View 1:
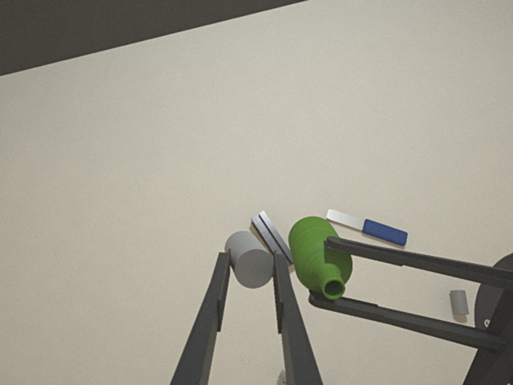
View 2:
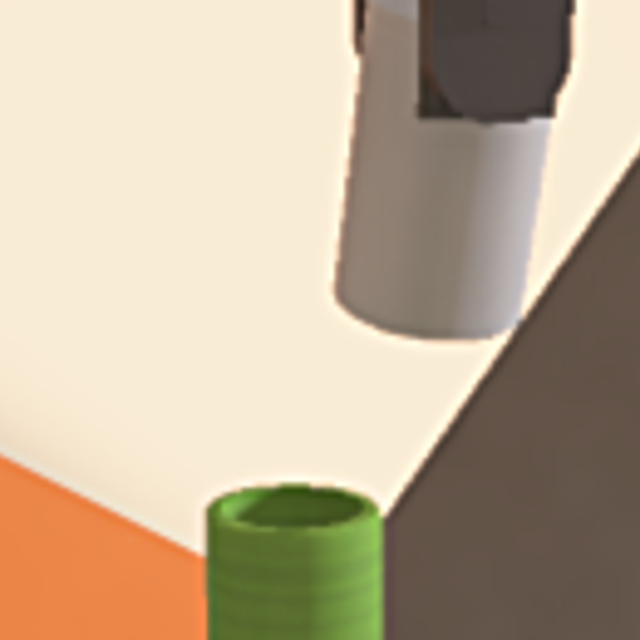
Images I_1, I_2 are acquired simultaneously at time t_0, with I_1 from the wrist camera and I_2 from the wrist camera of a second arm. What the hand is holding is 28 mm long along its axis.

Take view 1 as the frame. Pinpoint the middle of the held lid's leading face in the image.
(241, 247)
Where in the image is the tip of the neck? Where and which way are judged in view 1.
(333, 289)
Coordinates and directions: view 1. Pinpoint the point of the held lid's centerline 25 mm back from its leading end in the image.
(253, 266)
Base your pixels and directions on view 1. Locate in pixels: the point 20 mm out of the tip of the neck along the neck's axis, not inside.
(343, 310)
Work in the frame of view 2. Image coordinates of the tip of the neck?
(293, 506)
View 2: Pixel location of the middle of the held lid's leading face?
(426, 303)
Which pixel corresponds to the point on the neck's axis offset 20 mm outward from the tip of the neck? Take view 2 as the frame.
(291, 214)
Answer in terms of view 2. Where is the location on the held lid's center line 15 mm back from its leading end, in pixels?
(448, 148)
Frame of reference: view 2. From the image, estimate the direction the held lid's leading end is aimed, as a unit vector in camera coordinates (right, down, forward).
[-0.10, 0.91, 0.40]
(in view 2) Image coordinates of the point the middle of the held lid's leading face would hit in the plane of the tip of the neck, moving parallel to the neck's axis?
(426, 342)
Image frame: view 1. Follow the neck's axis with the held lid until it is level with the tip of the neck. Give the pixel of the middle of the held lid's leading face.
(242, 244)
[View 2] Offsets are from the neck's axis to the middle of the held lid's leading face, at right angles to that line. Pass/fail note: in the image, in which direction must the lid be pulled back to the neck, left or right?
Left
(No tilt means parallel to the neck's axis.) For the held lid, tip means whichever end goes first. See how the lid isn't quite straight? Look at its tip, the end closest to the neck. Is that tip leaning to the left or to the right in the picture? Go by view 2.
Left
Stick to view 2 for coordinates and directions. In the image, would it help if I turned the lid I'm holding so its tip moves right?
Yes
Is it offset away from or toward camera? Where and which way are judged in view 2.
Away
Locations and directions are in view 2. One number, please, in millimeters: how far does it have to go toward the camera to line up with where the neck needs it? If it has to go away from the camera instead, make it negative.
+52.2 mm
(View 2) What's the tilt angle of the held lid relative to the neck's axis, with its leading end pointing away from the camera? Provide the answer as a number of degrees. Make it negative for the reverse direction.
12
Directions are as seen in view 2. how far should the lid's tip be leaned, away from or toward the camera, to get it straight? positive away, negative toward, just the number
-12°
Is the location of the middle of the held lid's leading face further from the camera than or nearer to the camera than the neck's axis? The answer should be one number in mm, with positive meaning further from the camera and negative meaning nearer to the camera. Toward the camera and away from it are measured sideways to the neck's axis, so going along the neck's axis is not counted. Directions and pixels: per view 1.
-33.5
